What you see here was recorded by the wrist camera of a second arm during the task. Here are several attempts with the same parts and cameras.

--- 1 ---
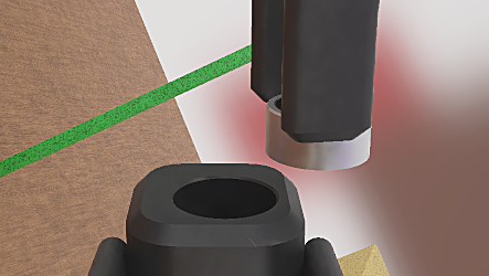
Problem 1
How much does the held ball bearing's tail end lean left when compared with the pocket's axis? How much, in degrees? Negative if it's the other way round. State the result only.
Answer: 0.0

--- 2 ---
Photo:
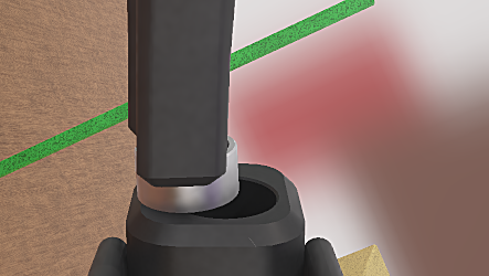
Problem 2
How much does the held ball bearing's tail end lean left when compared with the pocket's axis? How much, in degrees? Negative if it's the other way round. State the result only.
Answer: 2.7

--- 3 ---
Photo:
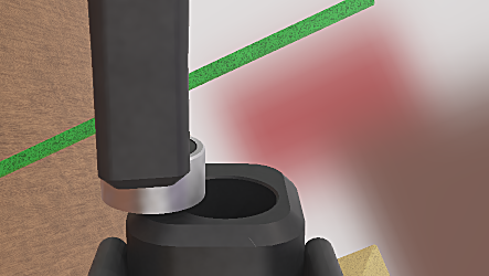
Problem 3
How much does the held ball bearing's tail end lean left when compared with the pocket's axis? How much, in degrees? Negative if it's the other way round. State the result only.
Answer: -0.4

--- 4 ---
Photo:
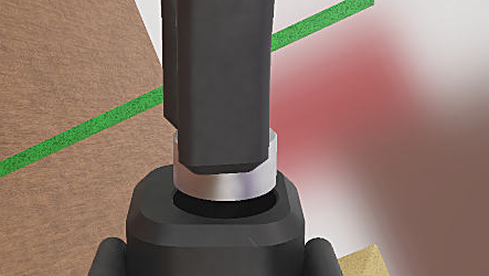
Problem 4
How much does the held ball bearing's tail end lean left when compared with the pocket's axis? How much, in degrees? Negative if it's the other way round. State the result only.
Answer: 0.0
